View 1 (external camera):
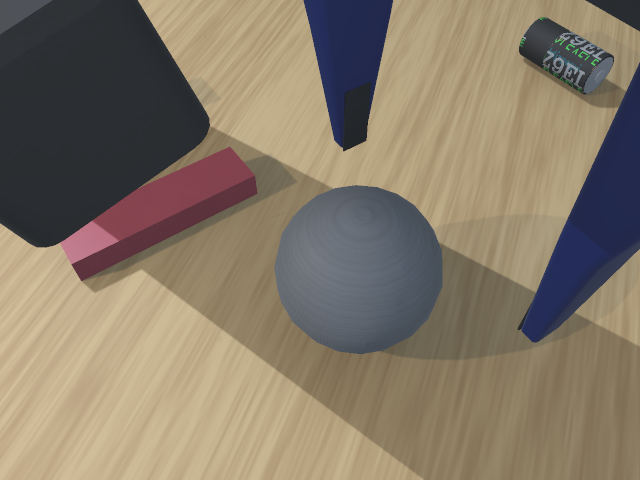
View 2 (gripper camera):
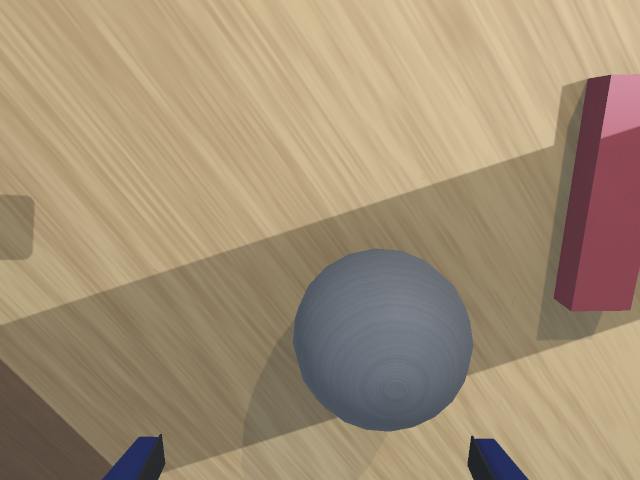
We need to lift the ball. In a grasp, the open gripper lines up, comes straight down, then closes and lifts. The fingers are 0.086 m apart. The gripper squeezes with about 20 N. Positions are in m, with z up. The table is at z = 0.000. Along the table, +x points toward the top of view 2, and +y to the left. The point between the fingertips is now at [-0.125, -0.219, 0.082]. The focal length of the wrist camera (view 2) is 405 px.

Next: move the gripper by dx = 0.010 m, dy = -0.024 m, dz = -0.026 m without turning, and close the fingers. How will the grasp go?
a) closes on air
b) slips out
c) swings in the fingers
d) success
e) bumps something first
b
